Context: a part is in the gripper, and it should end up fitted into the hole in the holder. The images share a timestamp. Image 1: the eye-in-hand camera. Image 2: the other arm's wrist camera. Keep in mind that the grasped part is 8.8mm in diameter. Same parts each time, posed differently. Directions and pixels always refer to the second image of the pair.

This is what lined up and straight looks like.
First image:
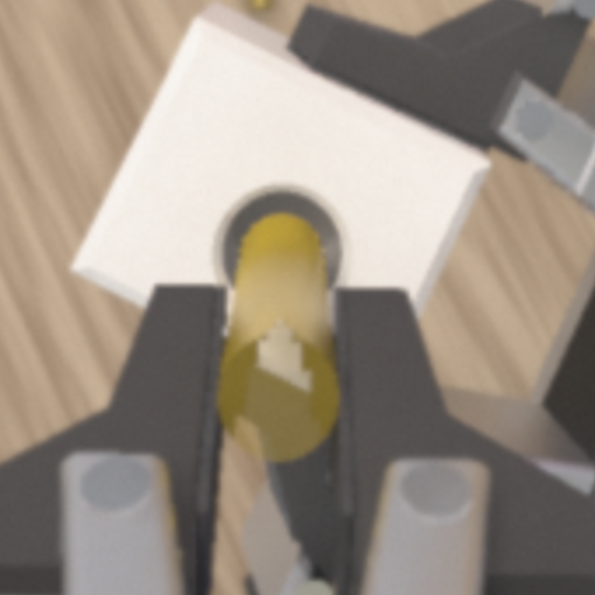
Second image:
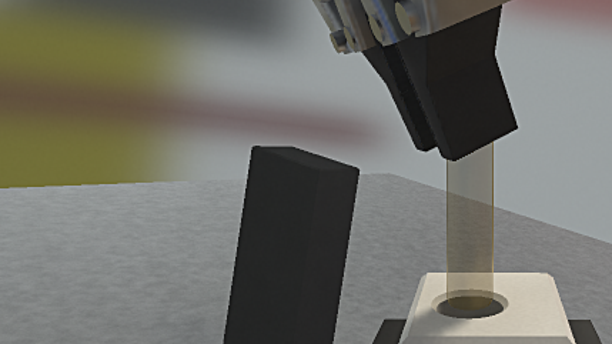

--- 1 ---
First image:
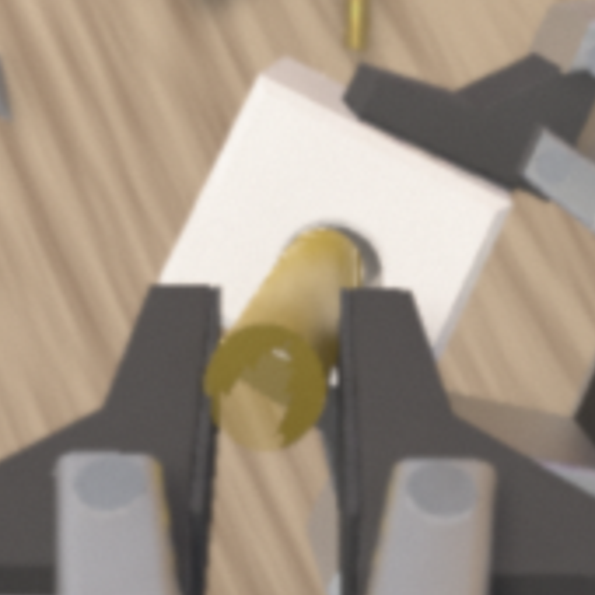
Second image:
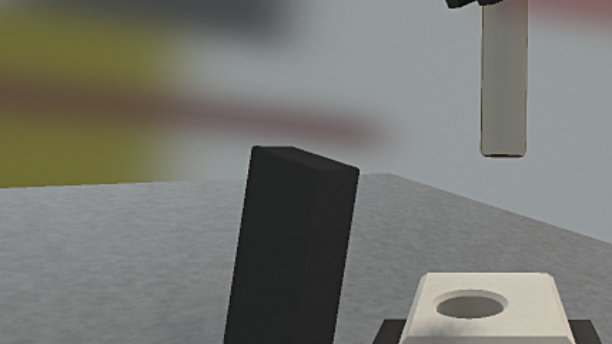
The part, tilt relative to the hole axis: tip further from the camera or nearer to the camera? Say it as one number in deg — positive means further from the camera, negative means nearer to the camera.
-2.1

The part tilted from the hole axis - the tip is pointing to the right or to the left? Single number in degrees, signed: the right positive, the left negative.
-0.7

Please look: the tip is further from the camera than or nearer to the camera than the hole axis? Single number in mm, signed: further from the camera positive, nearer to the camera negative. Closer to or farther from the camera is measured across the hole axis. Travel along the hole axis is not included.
2.5

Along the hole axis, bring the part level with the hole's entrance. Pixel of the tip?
(502, 298)
